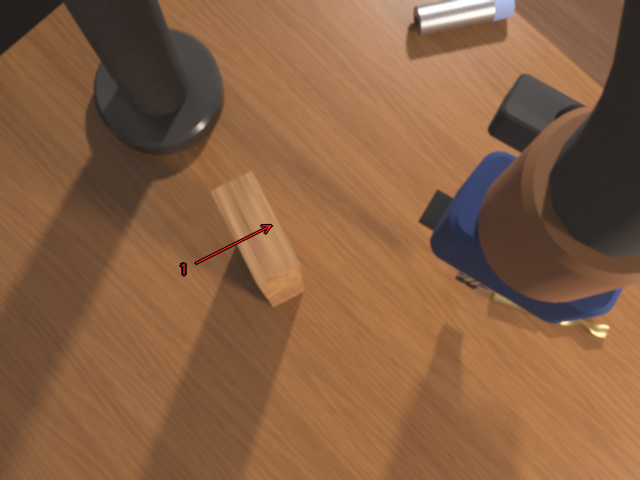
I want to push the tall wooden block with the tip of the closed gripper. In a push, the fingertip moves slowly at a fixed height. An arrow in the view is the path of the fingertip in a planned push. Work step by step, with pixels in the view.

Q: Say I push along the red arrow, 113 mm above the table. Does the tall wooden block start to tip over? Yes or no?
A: Center of mass: [264, 248]
Path: [196, 263] to [270, 225]
The push is 113 mm up, and the edge of the base is 12 mm past the center of mass.
Tipping takes table friction over about 0.1, and most tables have more.
Answer: Yes
